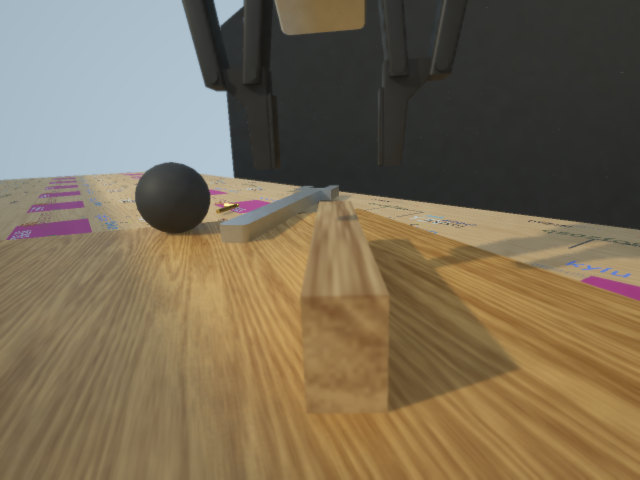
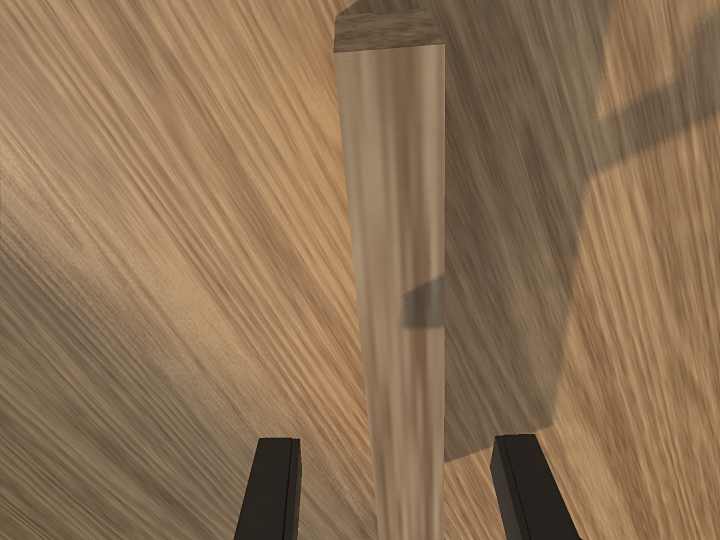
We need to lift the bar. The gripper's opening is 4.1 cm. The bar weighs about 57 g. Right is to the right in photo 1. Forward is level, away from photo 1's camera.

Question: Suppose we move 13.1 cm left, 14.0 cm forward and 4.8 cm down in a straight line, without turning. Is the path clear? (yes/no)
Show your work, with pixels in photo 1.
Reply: Path of the gripper's tip: [327, 166] to [163, 223]
Height above the table: 5.6 cm to 0.8 cm
After 15.7 cm, a finger hits the ball at [150, 201].
Answer: no
